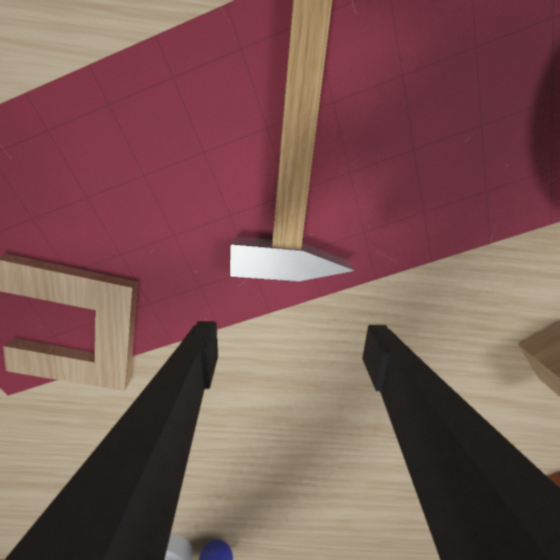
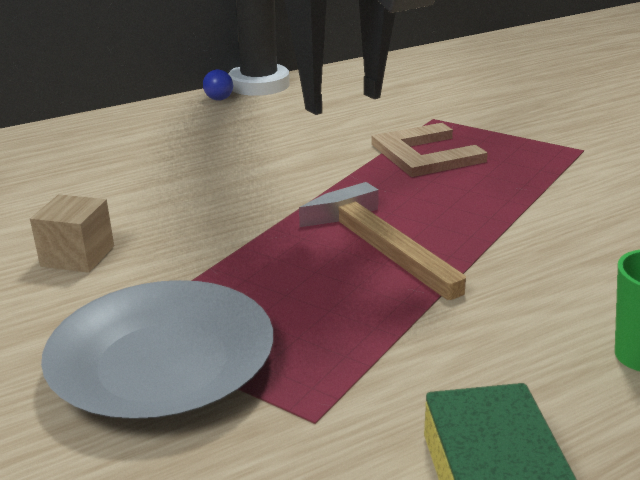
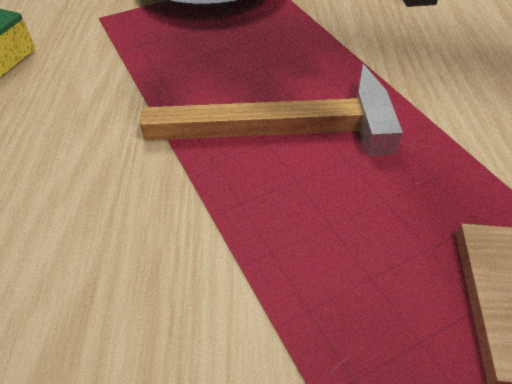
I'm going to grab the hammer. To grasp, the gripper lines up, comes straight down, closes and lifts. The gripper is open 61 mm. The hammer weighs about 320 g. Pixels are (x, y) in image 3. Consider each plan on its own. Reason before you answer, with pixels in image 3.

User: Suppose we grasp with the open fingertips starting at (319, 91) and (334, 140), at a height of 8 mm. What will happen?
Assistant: Way in: clear.
The fingers overlap it by 9 mm from their tips.
Width at the pads: 21 mm
Once gripped, the pads press on it head-on.
Weight: about 320 g
Center of mass: (359, 114), 25 mm horizontally from the middle of where it's gripped
The pads can hold that.
Answer: It's held firmly, and lifts cleanly.

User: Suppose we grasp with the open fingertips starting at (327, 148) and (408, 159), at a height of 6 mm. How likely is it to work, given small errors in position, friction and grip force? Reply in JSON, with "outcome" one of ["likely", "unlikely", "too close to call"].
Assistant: Way in: clear.
The fingers overlap it by 16 mm from their tips.
They only catch its edge, so the first finger pushes it aside.
Answer: {"outcome": "unlikely"}

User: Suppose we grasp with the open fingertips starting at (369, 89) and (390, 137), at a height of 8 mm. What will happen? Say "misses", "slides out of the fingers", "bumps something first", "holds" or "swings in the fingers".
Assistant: Way in: a finger hits the hammer at (361, 73).
Answer: bumps something first

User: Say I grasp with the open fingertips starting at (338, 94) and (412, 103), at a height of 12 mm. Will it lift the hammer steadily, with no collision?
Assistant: Way in: clear.
The fingers overlap it by 10 mm from their tips.
Width at the pads: 23 mm
Once gripped, the pads press on it about 10° from head-on.
Weight: about 320 g
Center of mass: (359, 114), 22 mm horizontally from the middle of where it's gripped
The pads can hold that.
Answer: Yes.

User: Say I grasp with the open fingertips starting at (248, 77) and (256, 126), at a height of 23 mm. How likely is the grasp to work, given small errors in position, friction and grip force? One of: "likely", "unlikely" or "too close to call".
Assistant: Way in: clear.
Between the pads: nothing. They close 6 mm short of it.
Answer: unlikely

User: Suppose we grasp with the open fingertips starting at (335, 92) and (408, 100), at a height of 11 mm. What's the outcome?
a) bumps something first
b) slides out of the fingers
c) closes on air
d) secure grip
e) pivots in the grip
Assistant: Way in: clear.
The fingers overlap it by 11 mm from their tips.
Width at the pads: 22 mm
Once gripped, the pads press on it about 10° from head-on.
Weight: about 320 g
Center of mass: (359, 114), 25 mm horizontally from the middle of where it's gripped
The pads can hold that.
Answer: d
